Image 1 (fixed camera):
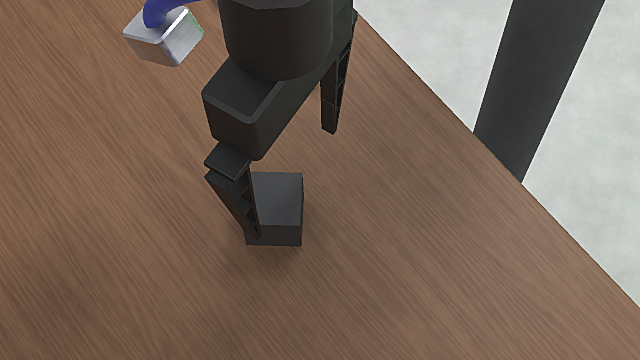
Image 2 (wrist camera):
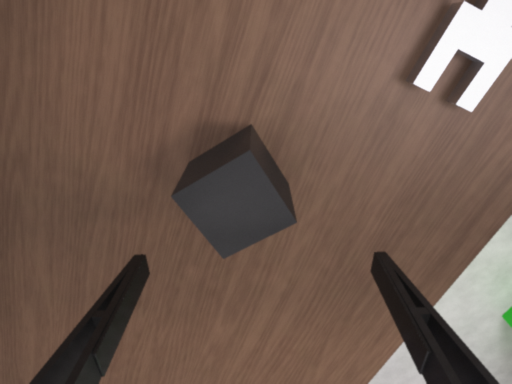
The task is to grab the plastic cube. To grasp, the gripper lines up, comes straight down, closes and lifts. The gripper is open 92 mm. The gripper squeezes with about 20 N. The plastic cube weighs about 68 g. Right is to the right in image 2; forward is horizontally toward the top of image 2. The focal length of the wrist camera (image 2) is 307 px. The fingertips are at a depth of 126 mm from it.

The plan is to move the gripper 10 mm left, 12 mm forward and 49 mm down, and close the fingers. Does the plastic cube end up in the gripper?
Yes.

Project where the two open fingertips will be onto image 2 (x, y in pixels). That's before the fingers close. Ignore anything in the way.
(153, 185) and (325, 183)

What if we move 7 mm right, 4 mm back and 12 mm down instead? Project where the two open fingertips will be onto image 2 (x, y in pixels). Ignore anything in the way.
(173, 252) and (377, 250)

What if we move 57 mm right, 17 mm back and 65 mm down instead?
(276, 215) and (424, 214)

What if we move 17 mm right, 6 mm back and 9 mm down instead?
(194, 261) and (400, 259)

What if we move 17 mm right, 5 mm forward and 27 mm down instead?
(199, 218) and (391, 216)

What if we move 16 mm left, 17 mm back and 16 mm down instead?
(131, 269) and (320, 266)

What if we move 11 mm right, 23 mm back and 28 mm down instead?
(193, 261) and (368, 259)

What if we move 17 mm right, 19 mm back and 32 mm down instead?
(204, 250) and (377, 248)
